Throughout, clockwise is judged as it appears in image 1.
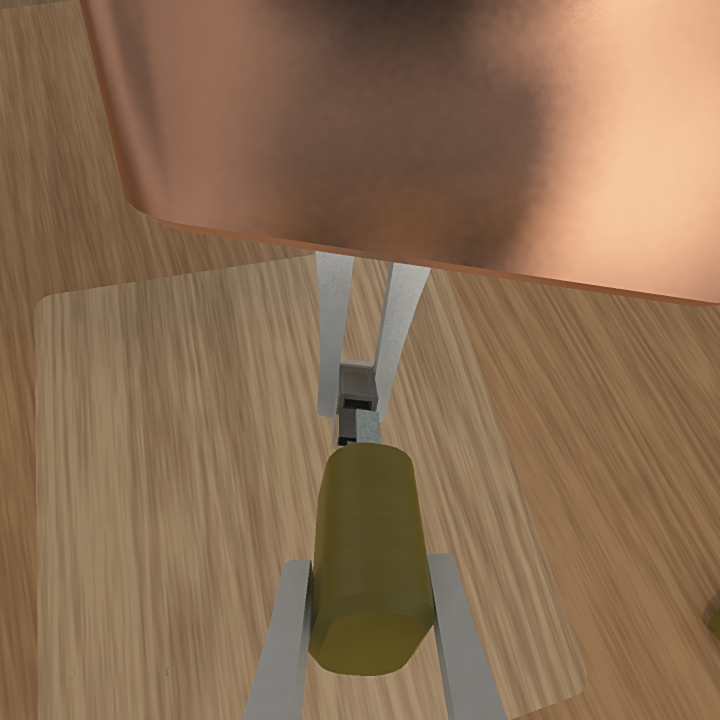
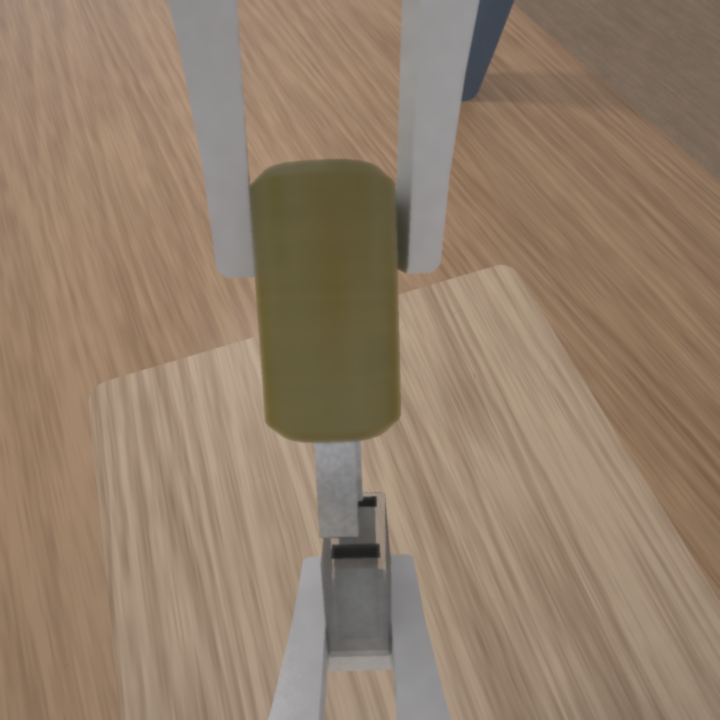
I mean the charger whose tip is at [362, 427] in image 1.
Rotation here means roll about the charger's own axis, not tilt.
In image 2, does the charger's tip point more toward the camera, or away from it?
Away
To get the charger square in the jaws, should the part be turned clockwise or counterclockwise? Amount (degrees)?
Counterclockwise, 15.1°
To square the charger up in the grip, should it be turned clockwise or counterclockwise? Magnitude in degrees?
Counterclockwise, 15.1°
